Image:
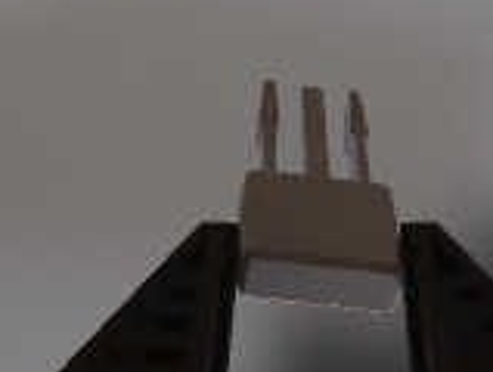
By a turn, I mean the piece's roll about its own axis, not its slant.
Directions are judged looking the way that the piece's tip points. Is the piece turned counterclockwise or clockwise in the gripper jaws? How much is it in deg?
10° clockwise
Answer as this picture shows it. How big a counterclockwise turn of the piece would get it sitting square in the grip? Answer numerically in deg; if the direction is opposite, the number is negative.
10
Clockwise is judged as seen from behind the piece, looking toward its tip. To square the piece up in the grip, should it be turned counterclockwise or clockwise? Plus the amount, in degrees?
10° counterclockwise
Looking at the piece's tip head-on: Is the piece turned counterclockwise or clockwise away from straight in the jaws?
counterclockwise
